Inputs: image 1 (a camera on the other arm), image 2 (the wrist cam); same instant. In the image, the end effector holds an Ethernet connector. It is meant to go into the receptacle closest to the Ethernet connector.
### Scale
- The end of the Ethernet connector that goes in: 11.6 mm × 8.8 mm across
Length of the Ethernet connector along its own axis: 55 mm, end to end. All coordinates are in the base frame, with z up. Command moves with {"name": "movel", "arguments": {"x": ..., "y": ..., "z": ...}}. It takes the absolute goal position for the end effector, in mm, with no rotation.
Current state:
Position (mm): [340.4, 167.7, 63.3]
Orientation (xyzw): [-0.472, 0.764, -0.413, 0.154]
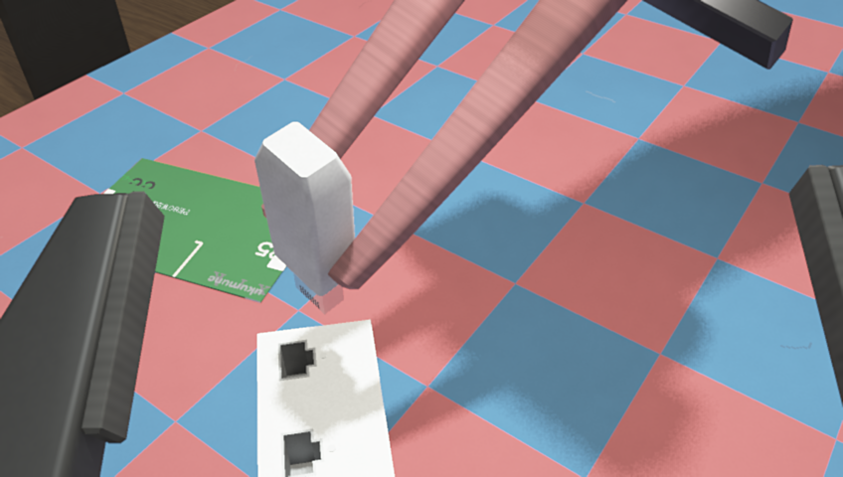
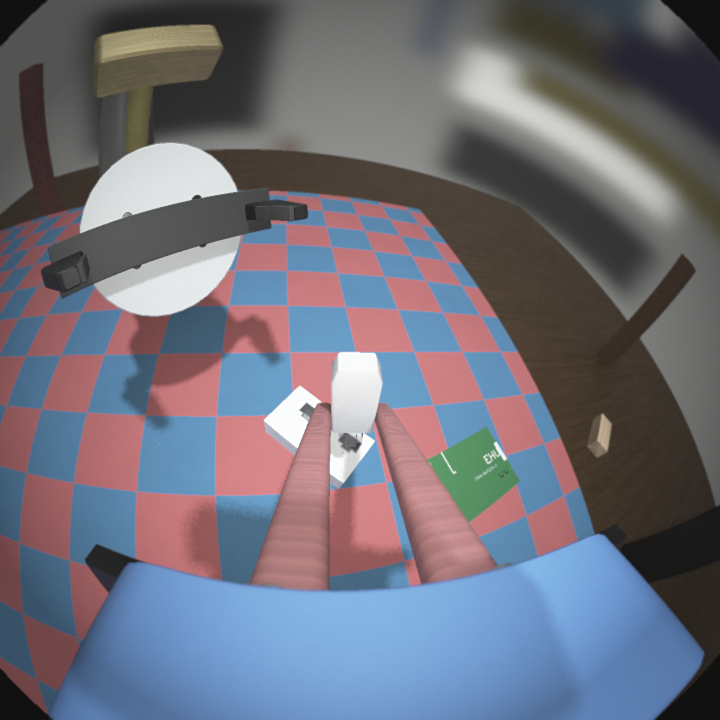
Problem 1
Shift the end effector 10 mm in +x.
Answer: {"name": "movel", "arguments": {"x": 350.4, "y": 167.7, "z": 63.3}}

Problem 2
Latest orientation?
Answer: [-0.472, 0.764, -0.413, 0.154]
